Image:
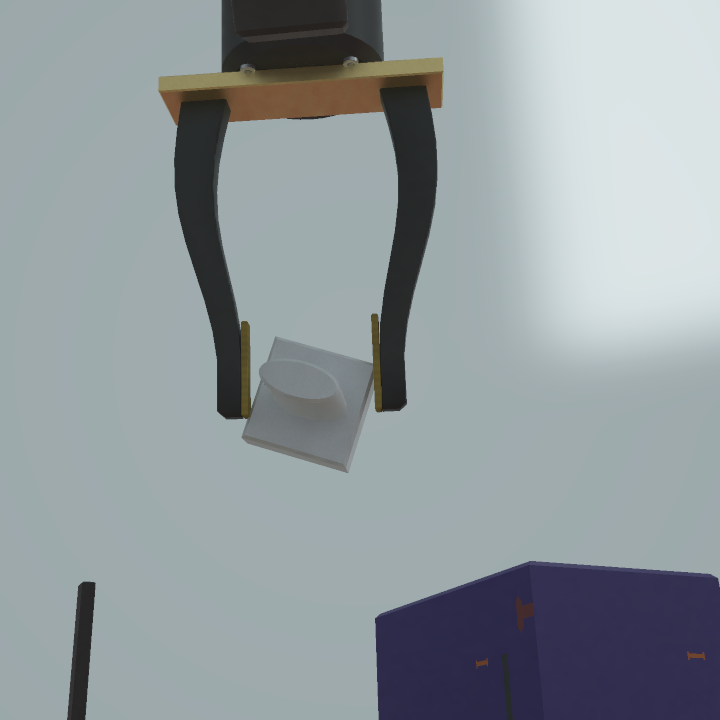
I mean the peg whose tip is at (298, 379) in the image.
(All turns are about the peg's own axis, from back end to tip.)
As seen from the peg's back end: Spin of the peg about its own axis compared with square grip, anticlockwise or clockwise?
Anticlockwise
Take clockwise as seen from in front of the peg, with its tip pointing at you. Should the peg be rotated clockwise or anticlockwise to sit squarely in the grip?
Anticlockwise
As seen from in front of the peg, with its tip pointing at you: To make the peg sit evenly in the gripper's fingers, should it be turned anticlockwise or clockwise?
Anticlockwise
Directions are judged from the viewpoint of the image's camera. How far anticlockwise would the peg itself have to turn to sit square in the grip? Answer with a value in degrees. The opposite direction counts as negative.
+19
